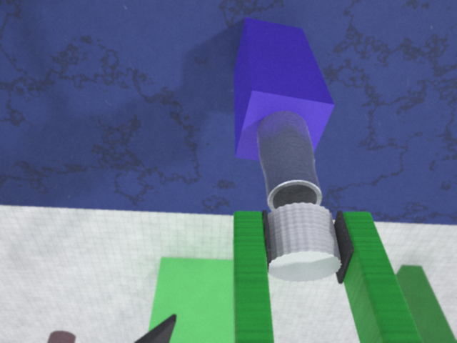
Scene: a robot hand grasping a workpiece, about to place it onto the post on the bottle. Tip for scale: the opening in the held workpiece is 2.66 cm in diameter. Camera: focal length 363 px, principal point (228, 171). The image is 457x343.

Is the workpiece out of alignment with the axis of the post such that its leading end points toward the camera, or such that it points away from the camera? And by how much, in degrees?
10° toward
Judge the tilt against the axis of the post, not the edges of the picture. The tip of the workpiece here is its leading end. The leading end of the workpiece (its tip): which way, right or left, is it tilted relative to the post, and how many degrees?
Right, 3°
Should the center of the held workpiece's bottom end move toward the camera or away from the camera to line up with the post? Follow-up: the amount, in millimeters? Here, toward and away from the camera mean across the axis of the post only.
1.5 mm toward
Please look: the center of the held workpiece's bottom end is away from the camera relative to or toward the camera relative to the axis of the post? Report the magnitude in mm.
1.5 mm away
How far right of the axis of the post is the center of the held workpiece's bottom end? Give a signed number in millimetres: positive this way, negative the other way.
-0.4
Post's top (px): (294, 200)
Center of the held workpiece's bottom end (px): (297, 221)
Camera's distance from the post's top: 17.5 cm
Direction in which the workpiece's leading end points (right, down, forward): [0.01, -0.78, 0.63]
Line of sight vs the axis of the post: 46°
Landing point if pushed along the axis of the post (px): (294, 203)
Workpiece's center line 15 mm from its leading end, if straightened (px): (302, 248)
